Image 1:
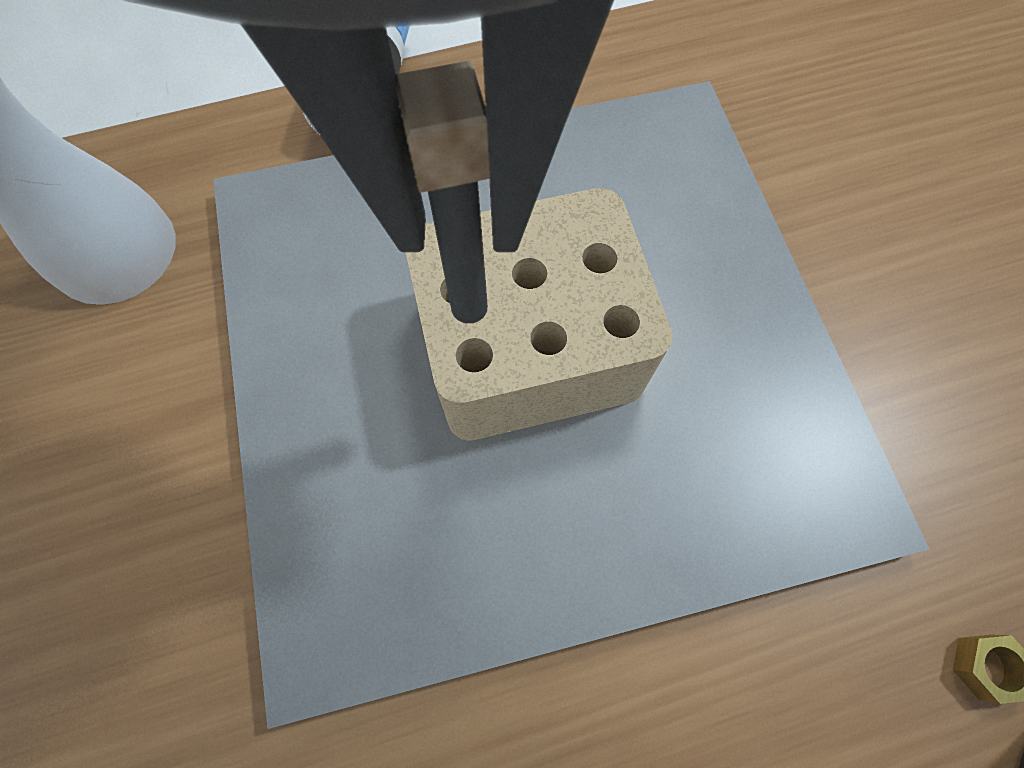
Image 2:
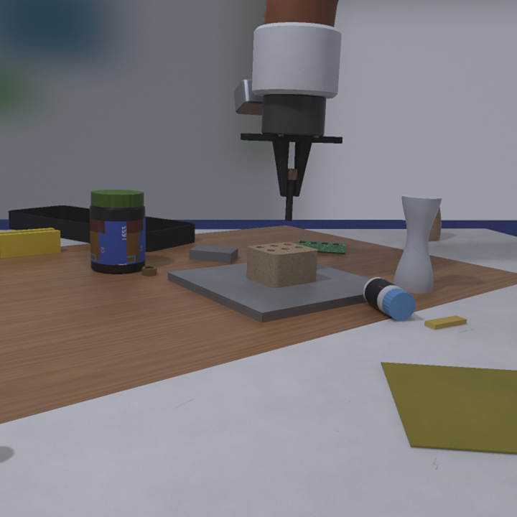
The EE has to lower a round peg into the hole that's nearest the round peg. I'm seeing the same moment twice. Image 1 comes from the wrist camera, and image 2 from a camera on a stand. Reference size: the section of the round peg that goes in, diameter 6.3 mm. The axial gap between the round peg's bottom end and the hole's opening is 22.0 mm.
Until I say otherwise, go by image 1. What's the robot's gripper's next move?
It's lined up and straight, so guide it straight in.
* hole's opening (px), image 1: [474, 355]
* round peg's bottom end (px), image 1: [469, 307]
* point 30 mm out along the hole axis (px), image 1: [463, 281]
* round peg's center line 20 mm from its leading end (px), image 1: [460, 241]
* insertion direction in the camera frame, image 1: [0.00, 0.35, 0.94]
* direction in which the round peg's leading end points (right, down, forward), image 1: [0.00, 0.35, 0.94]
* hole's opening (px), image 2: [287, 244]
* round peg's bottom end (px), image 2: [288, 220]
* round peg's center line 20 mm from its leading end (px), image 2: [289, 198]
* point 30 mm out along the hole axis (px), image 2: [289, 211]
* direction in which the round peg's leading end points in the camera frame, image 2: [-0.04, 0.98, 0.21]
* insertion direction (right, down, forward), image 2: [-0.04, 0.98, 0.21]
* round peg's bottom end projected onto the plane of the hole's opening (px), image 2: [287, 244]
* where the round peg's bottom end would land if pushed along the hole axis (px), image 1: [476, 356]
